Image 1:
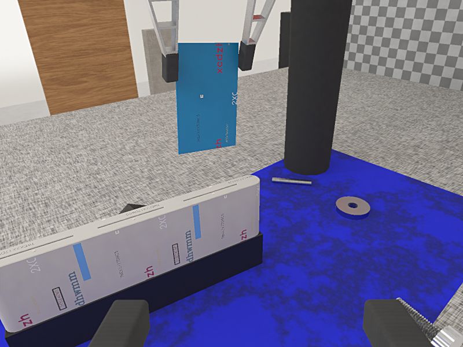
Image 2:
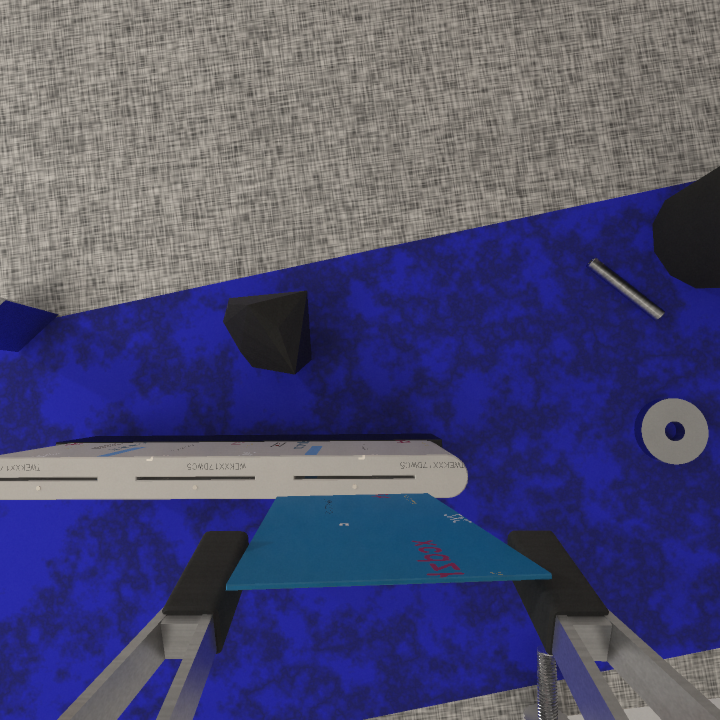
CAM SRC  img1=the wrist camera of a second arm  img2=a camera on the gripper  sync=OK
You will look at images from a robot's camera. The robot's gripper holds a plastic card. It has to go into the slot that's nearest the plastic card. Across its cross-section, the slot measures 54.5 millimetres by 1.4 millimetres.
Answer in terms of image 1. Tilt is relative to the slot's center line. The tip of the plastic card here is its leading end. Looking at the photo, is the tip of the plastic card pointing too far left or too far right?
It's pointing too far left.
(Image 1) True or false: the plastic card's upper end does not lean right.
false
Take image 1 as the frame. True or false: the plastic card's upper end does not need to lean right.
true
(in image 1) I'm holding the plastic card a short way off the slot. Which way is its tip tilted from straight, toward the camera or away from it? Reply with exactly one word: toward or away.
toward
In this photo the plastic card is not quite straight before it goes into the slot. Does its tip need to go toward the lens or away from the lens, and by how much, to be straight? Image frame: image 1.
Away from the lens, 5°
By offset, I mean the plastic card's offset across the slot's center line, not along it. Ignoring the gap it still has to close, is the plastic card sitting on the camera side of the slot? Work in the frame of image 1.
No
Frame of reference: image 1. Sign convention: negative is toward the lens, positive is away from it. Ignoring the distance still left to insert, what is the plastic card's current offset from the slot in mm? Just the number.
1.1
